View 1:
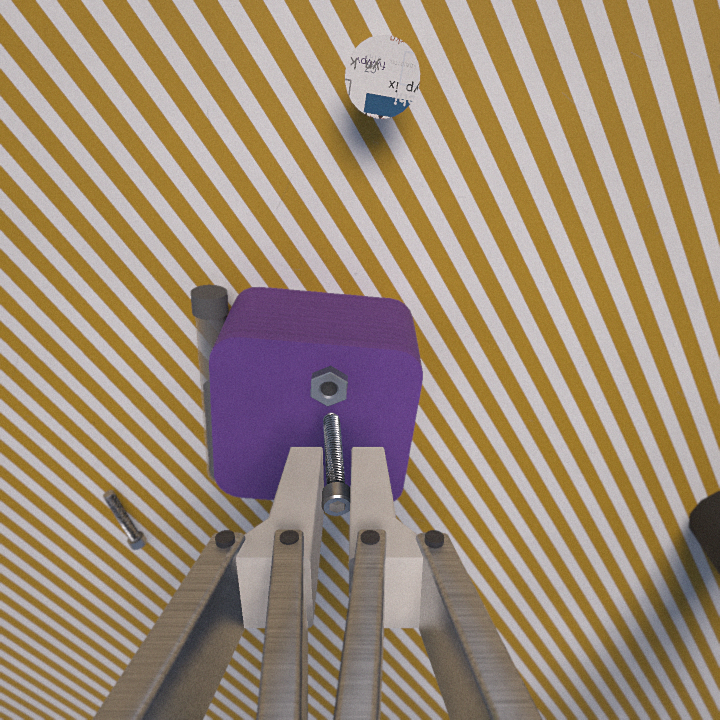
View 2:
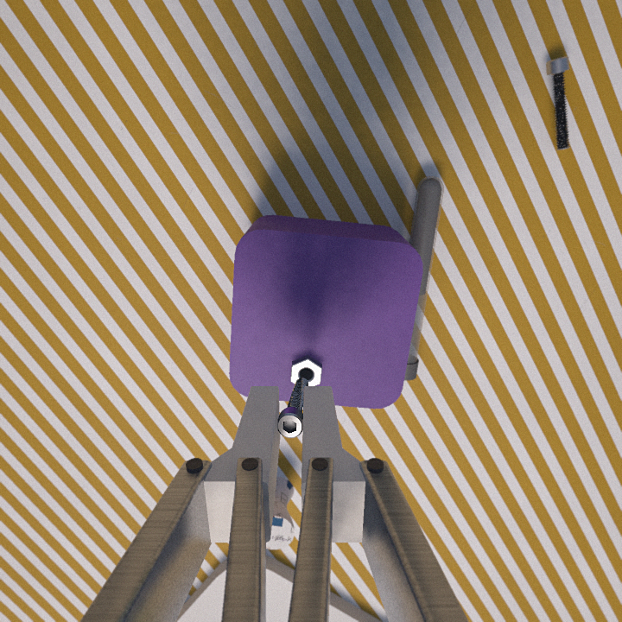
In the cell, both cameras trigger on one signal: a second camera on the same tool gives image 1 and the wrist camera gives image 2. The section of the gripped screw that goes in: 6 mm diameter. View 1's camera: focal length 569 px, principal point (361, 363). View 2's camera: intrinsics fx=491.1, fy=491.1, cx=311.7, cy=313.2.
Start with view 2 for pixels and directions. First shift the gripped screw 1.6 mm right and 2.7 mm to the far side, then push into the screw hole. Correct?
No. Tilt the gripped screw's tail end 5.1° right and 5.4° to the far side, pivoting on its tip. Then make that move, and slide it straight in.
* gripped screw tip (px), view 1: (331, 418)
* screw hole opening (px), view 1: (328, 390)
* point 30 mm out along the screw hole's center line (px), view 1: (324, 440)
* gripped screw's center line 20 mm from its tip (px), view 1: (334, 459)
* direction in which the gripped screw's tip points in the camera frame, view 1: [-0.09, -0.59, 0.80]
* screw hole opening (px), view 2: (306, 375)
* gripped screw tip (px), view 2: (302, 384)
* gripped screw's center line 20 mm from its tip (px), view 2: (296, 403)
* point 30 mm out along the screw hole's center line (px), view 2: (305, 408)
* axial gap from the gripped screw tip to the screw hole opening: 14.3 mm
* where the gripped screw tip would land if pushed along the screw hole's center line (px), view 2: (302, 369)
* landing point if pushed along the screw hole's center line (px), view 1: (333, 396)
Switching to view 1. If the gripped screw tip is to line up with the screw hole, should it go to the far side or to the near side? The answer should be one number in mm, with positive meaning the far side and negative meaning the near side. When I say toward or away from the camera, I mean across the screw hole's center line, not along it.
-2.6
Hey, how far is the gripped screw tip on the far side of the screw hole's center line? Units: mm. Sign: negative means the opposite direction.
2.6
